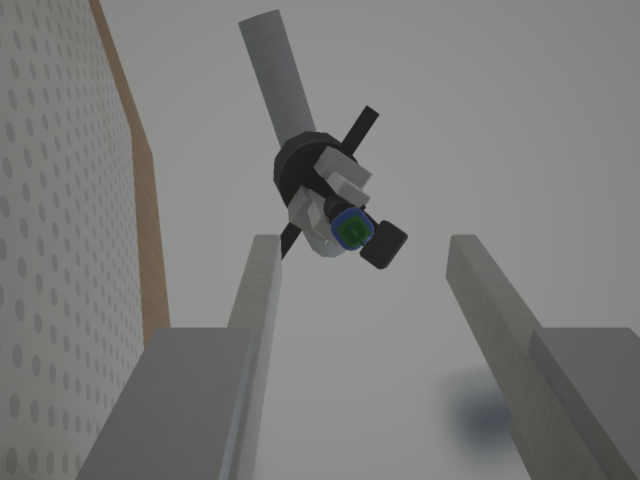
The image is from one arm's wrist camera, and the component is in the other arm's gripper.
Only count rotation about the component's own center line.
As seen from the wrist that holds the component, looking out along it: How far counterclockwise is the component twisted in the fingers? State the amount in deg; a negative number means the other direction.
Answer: +19
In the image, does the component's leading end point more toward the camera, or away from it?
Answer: Toward
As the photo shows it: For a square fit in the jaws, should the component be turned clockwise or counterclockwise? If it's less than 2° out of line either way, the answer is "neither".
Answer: Counterclockwise
